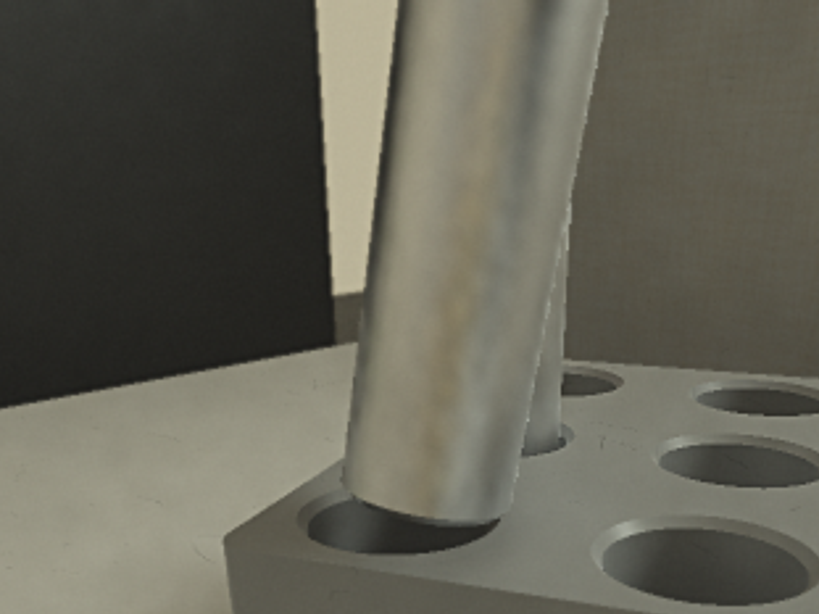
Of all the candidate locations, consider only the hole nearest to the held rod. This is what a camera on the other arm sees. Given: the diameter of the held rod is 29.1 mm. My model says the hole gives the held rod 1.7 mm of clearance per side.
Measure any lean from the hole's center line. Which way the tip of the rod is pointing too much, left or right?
It points too much to the left.

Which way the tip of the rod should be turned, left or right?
It should be turned to the right.

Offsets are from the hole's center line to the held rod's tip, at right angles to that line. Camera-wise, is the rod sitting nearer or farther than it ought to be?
nearer

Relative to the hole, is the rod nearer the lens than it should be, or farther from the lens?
Nearer

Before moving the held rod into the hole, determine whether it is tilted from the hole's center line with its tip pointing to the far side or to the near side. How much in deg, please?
near side, 3°

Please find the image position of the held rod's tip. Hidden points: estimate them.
(425, 500)

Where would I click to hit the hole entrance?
(398, 514)

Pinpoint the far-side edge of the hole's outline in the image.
(399, 484)

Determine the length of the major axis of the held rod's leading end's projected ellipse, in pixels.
152 px

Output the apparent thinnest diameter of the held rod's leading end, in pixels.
43 px

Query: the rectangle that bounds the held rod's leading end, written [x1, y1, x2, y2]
[350, 477, 499, 526]

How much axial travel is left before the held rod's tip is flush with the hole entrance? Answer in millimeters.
4.4 mm

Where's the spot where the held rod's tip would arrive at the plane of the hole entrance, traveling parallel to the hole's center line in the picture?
(425, 524)
